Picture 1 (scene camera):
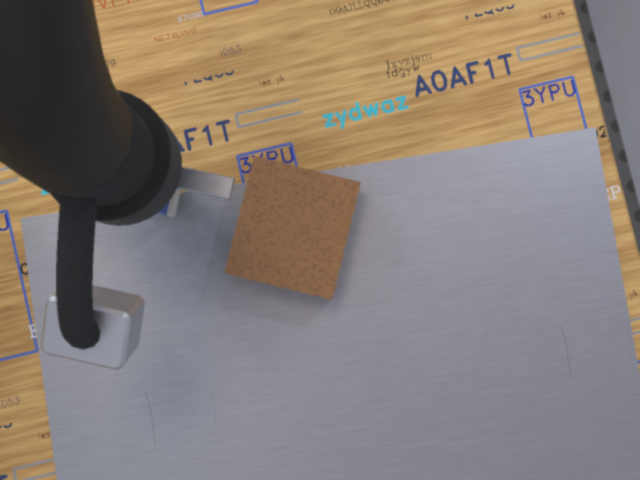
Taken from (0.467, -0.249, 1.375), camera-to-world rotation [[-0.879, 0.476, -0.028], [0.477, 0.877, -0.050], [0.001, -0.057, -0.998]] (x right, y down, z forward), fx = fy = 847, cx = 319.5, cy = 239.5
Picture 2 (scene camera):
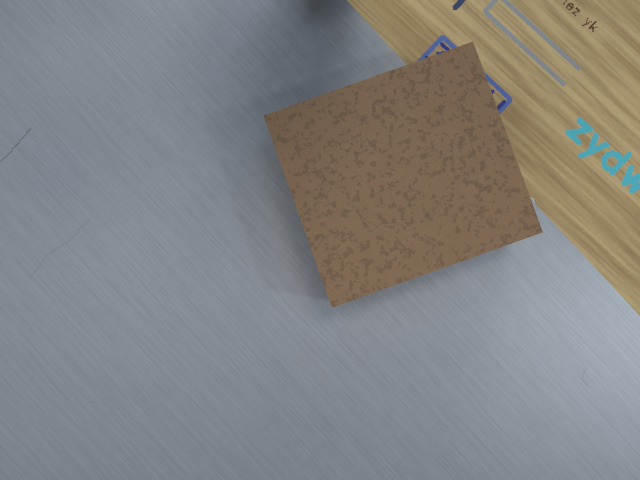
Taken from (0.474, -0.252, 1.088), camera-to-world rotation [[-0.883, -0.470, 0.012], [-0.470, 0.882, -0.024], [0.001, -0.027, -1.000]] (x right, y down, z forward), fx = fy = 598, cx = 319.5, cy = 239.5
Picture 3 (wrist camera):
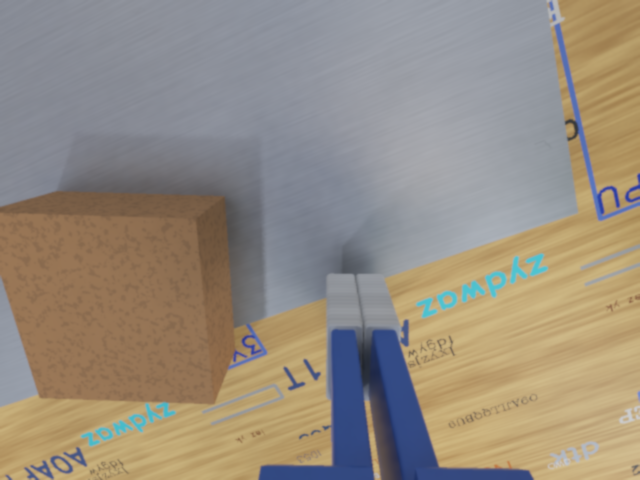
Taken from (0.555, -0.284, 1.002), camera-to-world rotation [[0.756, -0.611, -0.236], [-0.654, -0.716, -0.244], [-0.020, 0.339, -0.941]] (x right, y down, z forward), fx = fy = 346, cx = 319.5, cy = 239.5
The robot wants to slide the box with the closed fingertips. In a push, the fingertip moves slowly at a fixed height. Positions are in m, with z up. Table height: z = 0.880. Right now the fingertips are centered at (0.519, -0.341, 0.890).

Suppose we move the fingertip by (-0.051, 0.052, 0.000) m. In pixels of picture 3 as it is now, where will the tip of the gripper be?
(155, 290)

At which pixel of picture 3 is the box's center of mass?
(133, 295)

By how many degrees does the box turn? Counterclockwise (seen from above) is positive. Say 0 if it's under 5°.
0
